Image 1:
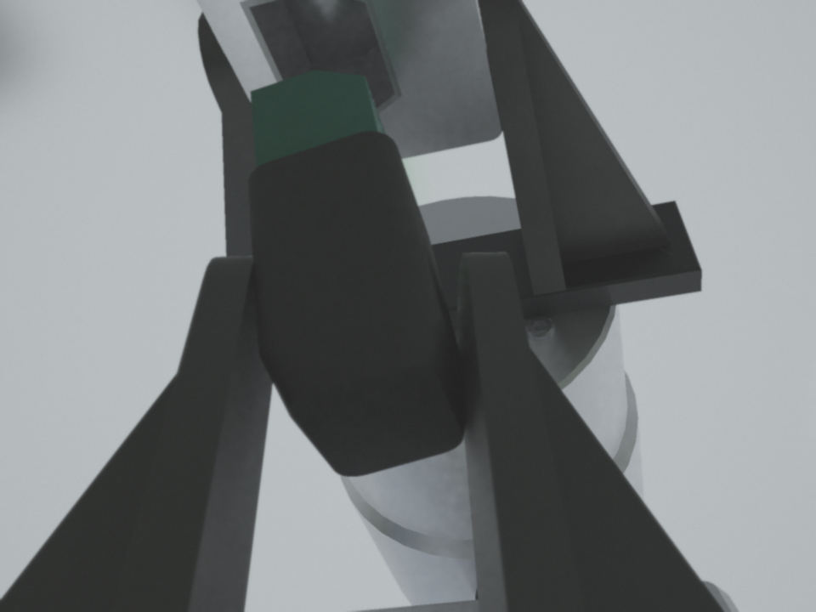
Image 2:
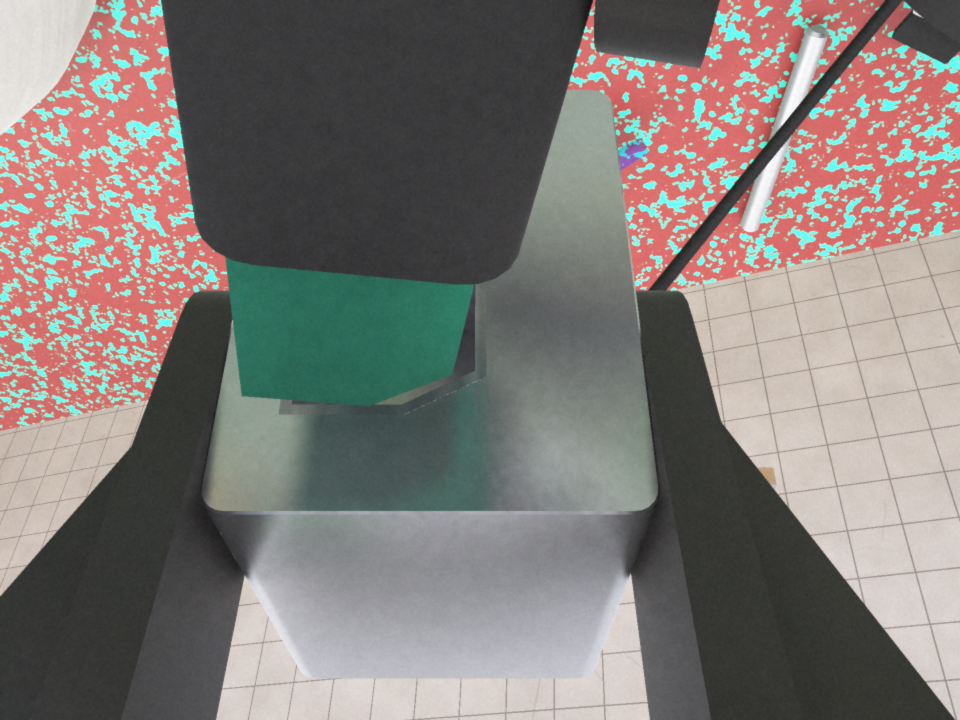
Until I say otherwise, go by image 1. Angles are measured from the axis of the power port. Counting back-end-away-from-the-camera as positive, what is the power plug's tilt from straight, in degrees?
-3 degrees

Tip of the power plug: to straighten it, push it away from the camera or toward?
Toward

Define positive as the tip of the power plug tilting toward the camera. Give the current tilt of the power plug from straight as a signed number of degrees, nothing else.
-3

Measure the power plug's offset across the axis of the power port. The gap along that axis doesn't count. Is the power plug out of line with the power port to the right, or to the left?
right

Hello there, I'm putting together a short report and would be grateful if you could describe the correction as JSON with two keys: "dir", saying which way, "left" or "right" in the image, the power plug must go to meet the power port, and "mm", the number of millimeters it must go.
{"dir": "left", "mm": 0.6}

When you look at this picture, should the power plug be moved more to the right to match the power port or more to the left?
left

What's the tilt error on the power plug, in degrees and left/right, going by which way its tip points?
8° left

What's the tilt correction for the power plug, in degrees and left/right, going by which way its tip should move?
8° right

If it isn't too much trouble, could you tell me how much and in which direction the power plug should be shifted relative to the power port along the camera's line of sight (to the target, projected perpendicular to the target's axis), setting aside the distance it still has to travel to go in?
5.3 mm toward the camera

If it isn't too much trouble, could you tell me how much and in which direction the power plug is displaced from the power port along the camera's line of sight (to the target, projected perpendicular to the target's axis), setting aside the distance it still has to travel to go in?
5.3 mm away from the camera
